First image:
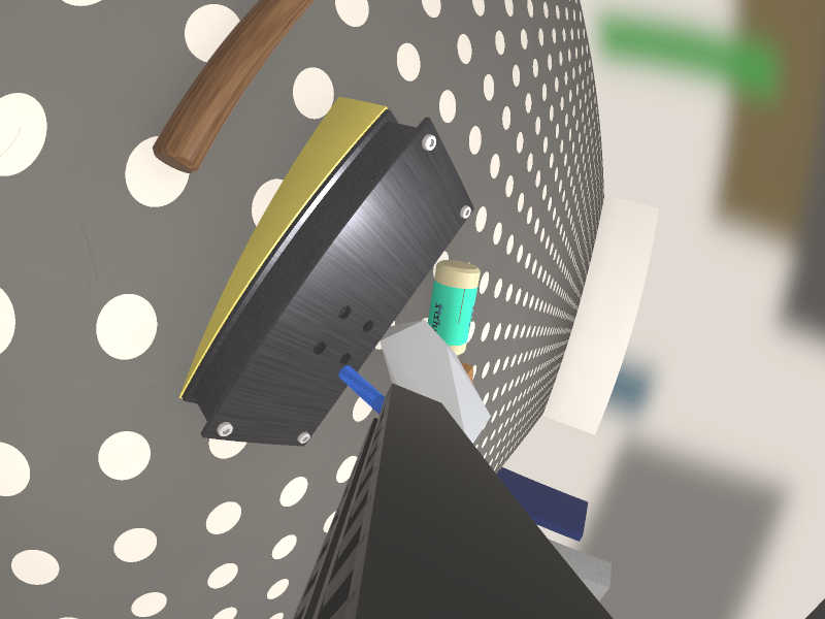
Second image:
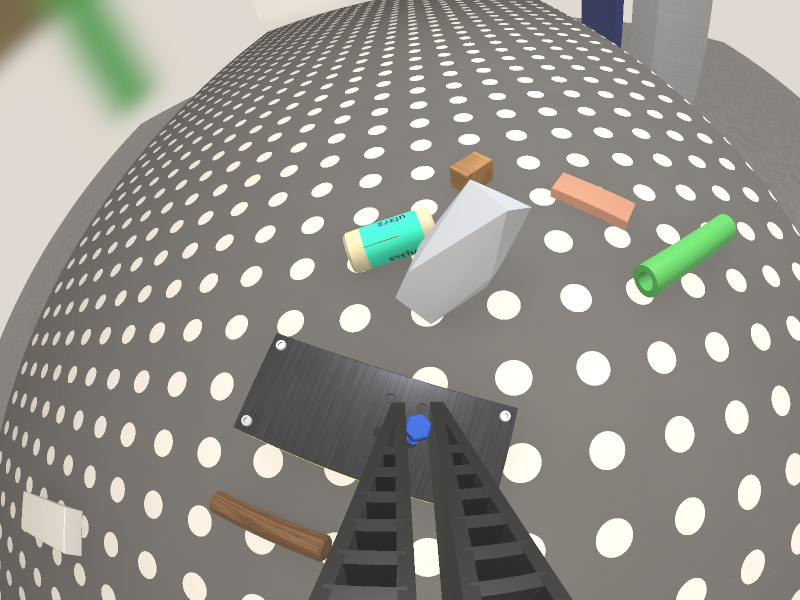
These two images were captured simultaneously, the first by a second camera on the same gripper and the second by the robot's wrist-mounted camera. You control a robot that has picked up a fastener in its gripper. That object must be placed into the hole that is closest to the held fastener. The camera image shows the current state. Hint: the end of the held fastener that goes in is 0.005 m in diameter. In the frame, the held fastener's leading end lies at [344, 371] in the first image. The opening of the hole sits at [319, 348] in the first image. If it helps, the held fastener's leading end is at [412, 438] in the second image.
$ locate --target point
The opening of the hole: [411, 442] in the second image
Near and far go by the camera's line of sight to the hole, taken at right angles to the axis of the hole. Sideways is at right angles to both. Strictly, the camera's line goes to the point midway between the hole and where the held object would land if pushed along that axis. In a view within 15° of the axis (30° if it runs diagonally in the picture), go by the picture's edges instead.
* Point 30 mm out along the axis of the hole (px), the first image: [381, 404]
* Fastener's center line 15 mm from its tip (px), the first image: [377, 401]
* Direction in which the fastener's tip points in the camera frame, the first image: [-0.70, -0.48, 0.53]
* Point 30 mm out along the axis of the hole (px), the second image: [415, 432]
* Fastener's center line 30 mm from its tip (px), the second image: [418, 427]
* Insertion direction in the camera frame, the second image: [0.00, 0.49, 0.87]
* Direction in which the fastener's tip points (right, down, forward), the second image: [0.00, 0.49, 0.87]
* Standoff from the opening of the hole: 13.3 mm
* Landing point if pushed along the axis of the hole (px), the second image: [410, 442]
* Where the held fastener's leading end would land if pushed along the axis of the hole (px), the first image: [319, 348]
